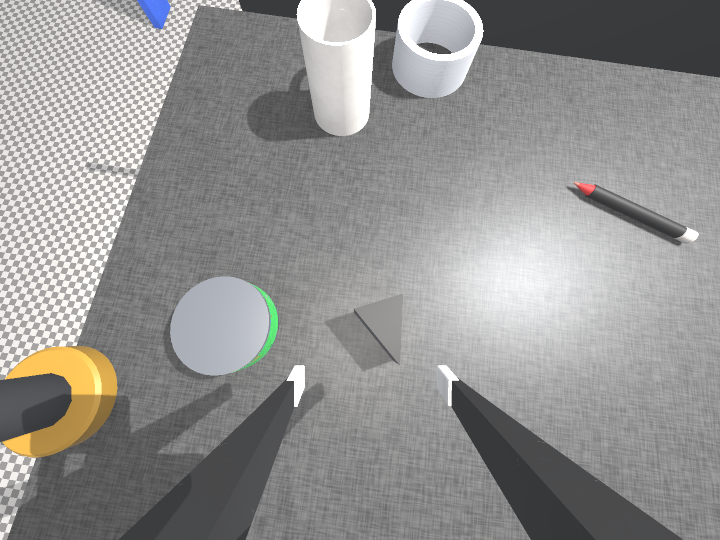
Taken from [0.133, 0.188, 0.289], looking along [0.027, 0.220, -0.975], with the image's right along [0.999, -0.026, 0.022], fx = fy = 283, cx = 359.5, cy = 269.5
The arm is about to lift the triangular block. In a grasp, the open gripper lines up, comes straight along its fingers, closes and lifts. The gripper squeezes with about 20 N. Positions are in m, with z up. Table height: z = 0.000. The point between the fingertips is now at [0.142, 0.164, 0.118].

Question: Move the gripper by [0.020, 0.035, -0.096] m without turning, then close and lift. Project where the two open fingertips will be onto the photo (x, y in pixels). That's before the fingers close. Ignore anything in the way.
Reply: [344, 320] and [424, 321]

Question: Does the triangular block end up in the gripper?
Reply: Yes.

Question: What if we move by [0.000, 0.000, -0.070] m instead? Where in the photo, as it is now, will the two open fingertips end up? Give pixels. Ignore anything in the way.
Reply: [319, 363] and [411, 363]

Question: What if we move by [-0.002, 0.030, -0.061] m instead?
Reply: [315, 325] and [408, 325]

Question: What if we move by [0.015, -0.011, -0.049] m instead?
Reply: [336, 382] and [438, 381]

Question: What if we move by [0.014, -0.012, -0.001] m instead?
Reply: [329, 397] and [461, 397]
